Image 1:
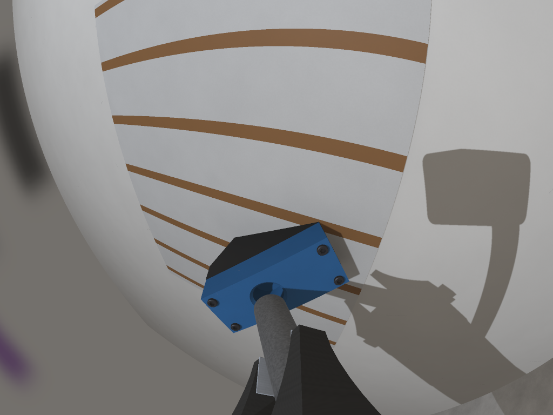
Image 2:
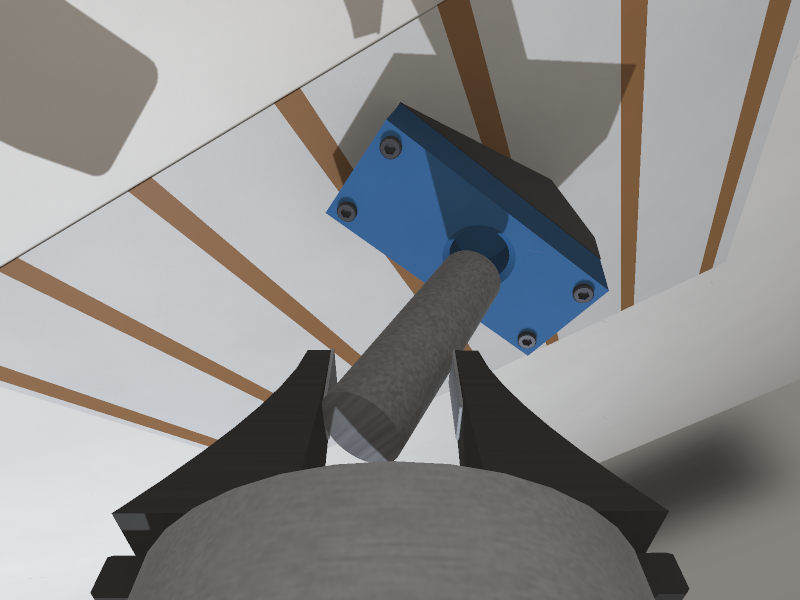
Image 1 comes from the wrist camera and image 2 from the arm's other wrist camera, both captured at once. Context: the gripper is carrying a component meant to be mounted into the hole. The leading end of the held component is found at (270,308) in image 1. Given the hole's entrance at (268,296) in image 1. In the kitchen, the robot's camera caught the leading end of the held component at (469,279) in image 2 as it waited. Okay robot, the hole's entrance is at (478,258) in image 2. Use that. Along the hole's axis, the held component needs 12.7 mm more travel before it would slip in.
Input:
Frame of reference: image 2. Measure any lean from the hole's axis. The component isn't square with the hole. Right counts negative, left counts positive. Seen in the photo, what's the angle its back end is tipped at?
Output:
15.1°
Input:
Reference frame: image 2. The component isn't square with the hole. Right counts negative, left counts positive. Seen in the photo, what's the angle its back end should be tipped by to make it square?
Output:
-15.1°
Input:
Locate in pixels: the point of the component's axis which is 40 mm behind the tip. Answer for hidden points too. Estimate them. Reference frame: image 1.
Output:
(285,352)
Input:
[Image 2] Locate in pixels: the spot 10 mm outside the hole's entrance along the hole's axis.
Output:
(476,274)
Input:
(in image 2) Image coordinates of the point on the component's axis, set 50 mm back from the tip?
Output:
(394,380)
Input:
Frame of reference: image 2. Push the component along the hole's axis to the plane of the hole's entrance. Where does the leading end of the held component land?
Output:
(473,258)
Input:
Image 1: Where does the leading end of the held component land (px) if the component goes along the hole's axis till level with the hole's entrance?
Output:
(269,294)
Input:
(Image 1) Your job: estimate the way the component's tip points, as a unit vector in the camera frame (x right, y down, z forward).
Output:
[-0.19, -0.12, 0.97]
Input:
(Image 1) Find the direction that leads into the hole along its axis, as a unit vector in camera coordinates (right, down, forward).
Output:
[-0.07, -0.35, 0.94]
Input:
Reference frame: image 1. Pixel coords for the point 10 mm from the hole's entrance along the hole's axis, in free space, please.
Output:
(269,307)
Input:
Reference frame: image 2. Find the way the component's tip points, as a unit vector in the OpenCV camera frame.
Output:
[0.44, -0.49, 0.75]
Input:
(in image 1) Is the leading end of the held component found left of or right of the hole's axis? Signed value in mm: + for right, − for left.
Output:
0.5
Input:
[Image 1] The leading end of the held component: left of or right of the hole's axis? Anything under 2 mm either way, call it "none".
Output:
none
